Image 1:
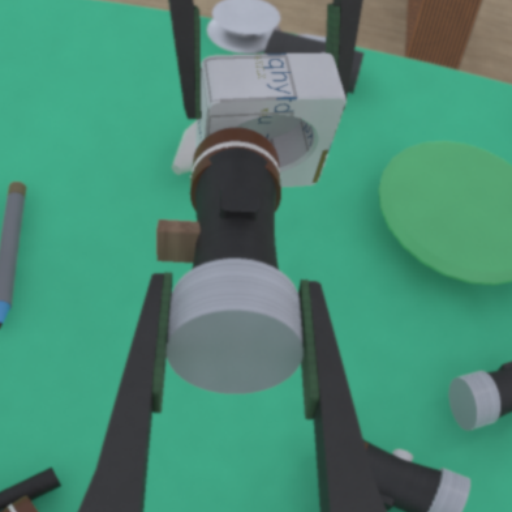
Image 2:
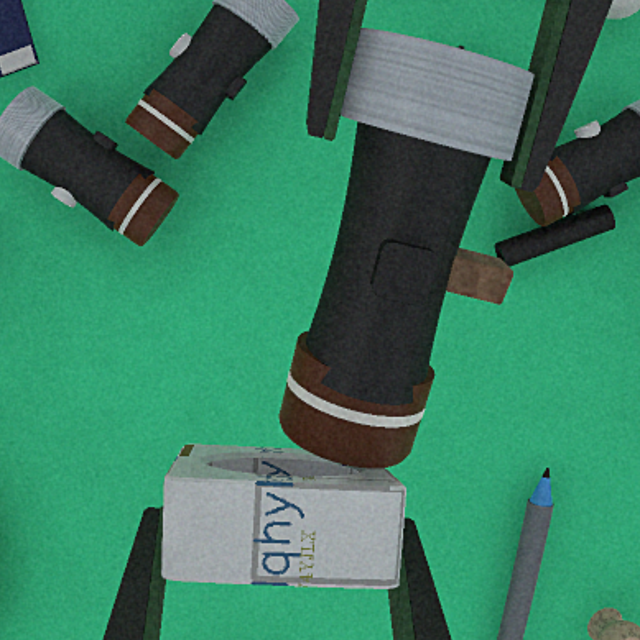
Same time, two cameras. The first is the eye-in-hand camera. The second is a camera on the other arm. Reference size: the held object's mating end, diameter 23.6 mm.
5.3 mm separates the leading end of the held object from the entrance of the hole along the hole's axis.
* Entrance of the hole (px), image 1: (268, 146)
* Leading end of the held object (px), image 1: (235, 161)
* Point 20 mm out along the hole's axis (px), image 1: (280, 207)
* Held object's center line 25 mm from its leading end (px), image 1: (235, 221)
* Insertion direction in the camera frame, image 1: [-0.13, -0.86, 0.49]
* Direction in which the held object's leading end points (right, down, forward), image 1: [0.00, -0.65, 0.76]
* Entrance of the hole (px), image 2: (283, 463)
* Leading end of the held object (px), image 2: (344, 436)
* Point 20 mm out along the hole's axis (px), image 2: (288, 347)
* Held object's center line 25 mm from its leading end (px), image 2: (381, 299)
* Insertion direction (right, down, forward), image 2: [-0.05, 0.99, 0.11]
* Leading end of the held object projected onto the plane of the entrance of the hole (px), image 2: (342, 466)
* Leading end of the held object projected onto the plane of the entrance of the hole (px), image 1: (233, 145)
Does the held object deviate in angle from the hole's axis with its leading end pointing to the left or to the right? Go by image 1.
Right
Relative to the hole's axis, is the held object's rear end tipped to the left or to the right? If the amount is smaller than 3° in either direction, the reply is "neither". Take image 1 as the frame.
Left
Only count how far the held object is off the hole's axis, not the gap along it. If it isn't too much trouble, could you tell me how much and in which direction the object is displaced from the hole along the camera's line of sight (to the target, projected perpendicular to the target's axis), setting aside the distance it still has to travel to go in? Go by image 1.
3.6 mm toward the camera
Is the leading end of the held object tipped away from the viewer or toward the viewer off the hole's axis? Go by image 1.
Away
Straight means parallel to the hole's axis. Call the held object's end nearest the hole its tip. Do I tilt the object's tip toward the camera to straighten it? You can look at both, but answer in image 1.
Yes.
